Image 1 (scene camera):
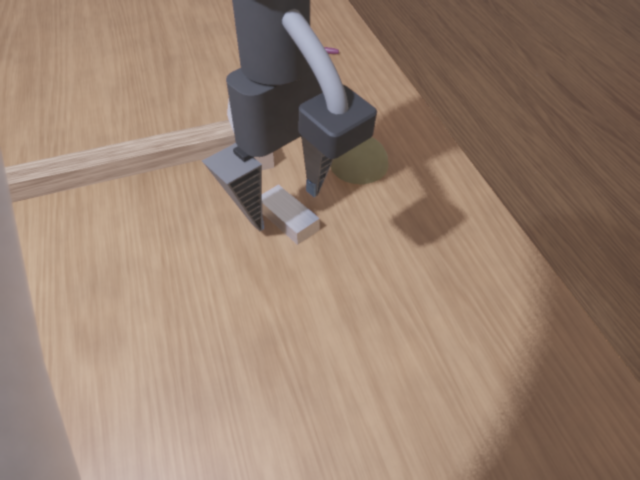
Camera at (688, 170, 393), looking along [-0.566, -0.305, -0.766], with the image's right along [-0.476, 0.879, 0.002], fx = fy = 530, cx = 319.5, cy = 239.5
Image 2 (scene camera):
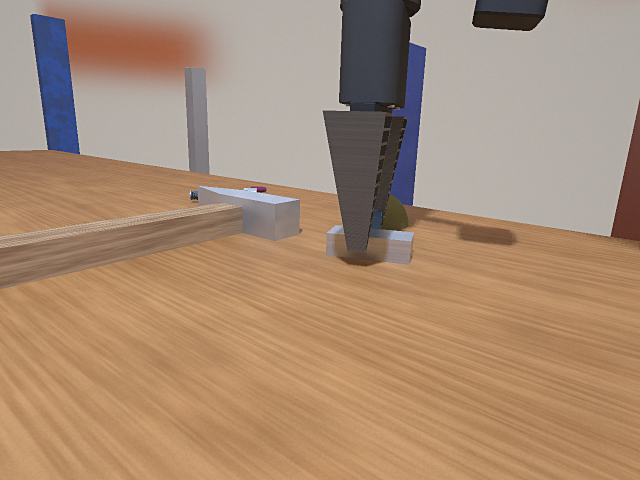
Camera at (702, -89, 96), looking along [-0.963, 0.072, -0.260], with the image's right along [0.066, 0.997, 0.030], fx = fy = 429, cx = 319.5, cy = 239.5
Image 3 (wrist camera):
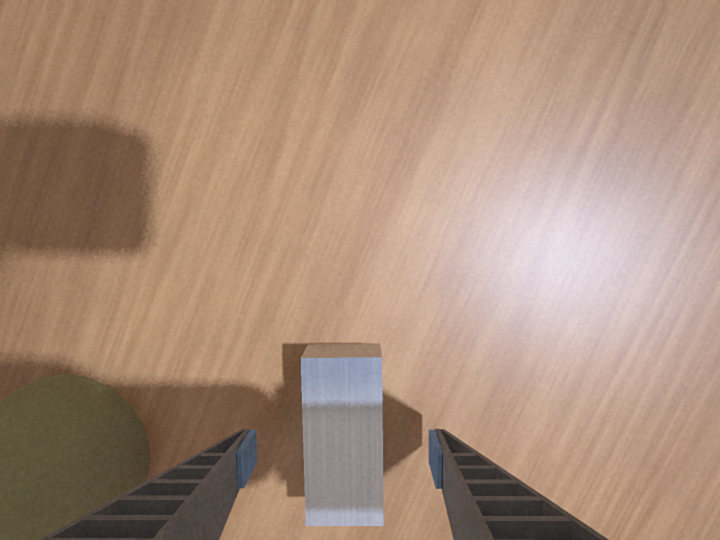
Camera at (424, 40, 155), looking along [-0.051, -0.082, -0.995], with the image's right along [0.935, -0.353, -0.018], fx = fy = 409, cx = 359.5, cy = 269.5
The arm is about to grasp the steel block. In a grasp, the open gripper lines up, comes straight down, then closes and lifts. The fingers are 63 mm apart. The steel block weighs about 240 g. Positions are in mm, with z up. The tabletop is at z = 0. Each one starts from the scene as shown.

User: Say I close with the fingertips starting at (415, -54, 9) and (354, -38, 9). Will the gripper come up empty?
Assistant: No

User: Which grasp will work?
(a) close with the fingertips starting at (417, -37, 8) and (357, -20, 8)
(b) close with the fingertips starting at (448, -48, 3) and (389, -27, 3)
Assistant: (a)

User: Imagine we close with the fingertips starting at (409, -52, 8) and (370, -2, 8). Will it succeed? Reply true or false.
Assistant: true
